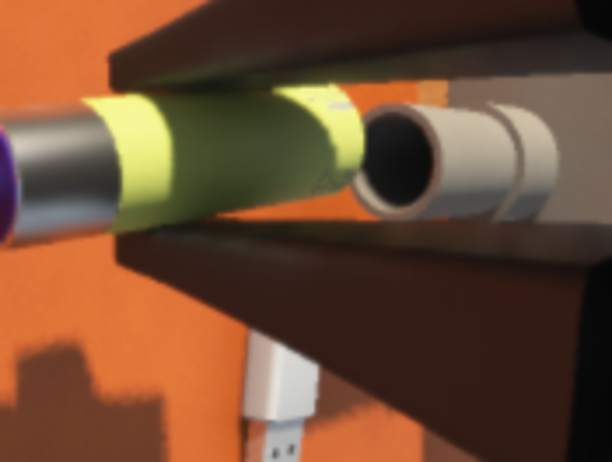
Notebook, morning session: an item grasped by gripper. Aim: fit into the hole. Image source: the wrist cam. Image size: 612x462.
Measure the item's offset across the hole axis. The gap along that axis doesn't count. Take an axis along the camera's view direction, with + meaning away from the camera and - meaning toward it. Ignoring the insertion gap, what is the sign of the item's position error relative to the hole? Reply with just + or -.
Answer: -

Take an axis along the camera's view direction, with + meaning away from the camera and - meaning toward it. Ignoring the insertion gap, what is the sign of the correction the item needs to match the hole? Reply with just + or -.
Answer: +

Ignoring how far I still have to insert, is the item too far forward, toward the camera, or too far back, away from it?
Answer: It's too far forward.

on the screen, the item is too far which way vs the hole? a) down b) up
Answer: b

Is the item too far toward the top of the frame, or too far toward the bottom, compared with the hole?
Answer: Too far toward the top

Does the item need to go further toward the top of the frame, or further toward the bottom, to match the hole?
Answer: Further toward the bottom

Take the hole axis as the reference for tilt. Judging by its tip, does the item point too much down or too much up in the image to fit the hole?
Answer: up

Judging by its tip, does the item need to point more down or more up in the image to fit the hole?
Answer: down

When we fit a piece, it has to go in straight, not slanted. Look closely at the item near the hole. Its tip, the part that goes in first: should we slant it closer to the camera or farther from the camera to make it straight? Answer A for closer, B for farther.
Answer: B
